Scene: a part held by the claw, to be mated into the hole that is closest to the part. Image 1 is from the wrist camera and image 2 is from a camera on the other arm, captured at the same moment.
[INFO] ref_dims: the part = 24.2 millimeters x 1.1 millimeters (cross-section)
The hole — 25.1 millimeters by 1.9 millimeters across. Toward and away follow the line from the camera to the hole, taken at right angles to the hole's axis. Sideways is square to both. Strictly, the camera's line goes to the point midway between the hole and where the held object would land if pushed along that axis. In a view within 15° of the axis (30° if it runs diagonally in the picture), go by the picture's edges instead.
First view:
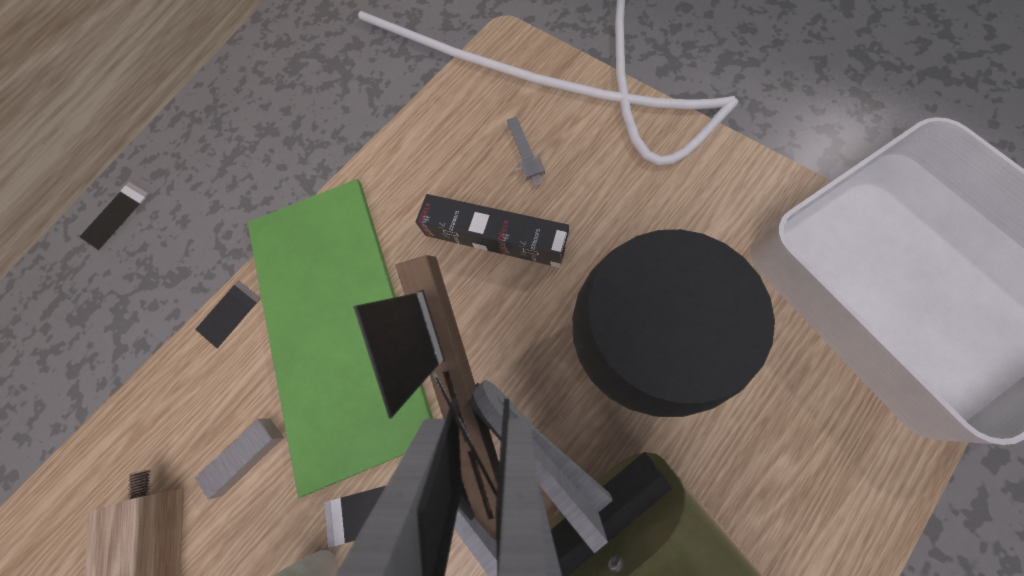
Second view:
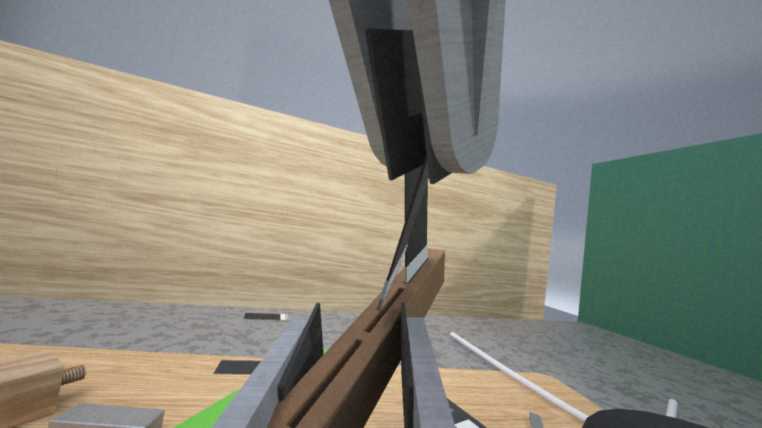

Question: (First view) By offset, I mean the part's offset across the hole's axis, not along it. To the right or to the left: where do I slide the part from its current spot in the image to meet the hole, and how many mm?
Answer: To the right, 2.1 mm
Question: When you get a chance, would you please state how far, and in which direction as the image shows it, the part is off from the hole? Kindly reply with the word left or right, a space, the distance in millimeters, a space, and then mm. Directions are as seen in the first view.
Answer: left 2.1 mm
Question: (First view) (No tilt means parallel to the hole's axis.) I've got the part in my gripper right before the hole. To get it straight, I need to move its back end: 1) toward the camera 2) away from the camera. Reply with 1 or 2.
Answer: 2
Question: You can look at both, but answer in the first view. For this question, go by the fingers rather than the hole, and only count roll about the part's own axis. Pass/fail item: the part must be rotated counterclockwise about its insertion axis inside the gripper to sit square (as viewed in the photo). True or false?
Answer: False
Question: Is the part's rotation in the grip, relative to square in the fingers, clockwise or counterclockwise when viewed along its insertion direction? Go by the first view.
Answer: Counterclockwise
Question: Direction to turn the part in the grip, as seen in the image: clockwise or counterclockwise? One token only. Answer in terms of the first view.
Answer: clockwise
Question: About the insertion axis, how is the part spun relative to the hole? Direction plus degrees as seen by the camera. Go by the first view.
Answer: CCW 10°
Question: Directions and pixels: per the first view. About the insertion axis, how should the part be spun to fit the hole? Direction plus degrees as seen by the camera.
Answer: CW 10°
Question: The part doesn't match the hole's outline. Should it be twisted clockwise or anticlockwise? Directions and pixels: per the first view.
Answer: clockwise
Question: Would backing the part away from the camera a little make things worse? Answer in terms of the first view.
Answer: No
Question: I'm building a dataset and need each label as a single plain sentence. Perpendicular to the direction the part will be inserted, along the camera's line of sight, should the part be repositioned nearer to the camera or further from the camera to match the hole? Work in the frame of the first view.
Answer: It should be repositioned further from the camera.
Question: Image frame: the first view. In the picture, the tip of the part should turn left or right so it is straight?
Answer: right
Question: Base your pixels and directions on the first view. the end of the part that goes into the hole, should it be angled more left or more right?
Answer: right
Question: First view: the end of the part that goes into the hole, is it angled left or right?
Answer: left
